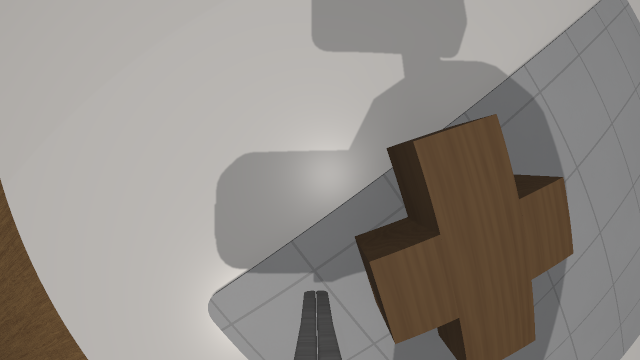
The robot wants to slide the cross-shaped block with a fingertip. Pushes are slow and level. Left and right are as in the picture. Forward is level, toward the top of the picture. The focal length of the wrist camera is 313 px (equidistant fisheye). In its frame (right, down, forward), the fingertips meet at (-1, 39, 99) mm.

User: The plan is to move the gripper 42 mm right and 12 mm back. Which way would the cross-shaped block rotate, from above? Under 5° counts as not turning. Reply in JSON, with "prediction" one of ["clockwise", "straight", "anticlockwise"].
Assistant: {"prediction": "anticlockwise"}
